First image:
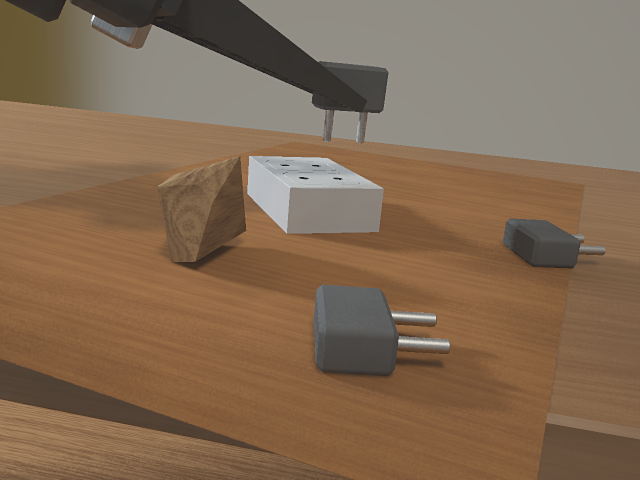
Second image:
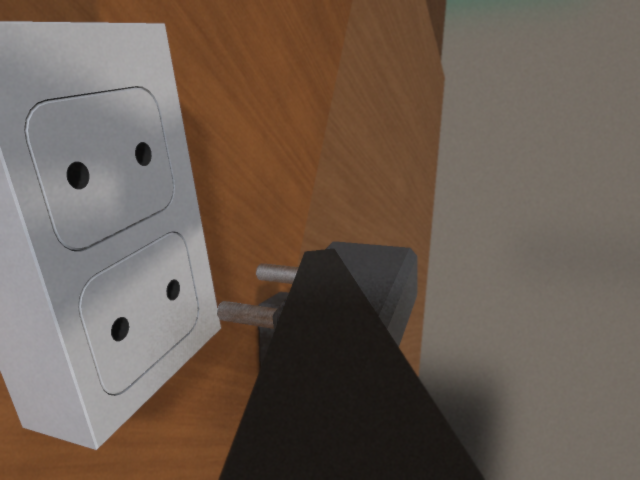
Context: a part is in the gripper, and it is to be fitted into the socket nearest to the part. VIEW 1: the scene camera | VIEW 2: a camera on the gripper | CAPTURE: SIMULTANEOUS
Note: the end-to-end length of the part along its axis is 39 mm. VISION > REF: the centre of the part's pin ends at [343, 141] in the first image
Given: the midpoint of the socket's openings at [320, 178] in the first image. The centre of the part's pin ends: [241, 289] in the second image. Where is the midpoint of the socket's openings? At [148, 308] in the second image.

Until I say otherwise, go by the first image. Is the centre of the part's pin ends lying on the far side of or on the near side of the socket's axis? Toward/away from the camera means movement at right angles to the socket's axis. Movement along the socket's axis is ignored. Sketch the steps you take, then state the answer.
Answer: The first image: tip at [343, 141], socket at [320, 178]
The second image: tip at [241, 289], socket at [148, 308]
Let g be the gap along the axis, d the offset away from the first image's camera, and s the offset to the right in the first image
s ≈ 10.0 mm
In the first image it looks 19.9 mm out along the axis: 0.98 g + 0.19 d = 19.9
In the second image it looks -7.5 mm across the axis (down is positive): -0.97 d - 0.23 s = -7.5
Solving: g = 19.3 mm, d = 5.4 mm
Answer: far side
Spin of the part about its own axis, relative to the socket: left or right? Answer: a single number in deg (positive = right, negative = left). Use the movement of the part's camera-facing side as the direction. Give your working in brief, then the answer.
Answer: Across its tip, its midline runs from [322, 141] to [363, 142]
Matched to the socket, that would run from [322, 140] to [363, 143]
So it's rolled about 2° right
Answer: 2
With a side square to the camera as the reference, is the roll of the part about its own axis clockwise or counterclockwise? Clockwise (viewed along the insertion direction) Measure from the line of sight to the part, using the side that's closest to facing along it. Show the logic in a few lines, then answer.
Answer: Across its tip, its midline runs from [322, 141] to [363, 142]
Square to the camera, that would run from [321, 139] to [365, 144]
So it's rolled about 25° counterclockwise
Answer: counterclockwise
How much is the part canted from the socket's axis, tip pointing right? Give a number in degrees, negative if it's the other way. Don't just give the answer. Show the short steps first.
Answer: Tip at [343, 141]
30 mm back along its center line: [350, 83]
If it were straight, that would be at [349, 83]
The difference has a component of 1.4 px right
At about 1.97 px/mm, that's 1.4 / 1.97 = 0.7 mm
Its back end leans asin(0.7 / 30) = 1° that way, so its tip points left
Answer: -1
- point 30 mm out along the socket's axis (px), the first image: [325, 120]
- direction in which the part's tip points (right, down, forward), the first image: [-0.11, 0.95, 0.31]
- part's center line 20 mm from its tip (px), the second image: [319, 299]
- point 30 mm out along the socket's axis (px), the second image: [259, 324]
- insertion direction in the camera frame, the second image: [-0.92, -0.06, 0.39]
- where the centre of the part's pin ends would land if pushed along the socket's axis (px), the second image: [176, 282]
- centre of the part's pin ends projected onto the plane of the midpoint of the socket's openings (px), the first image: [340, 178]
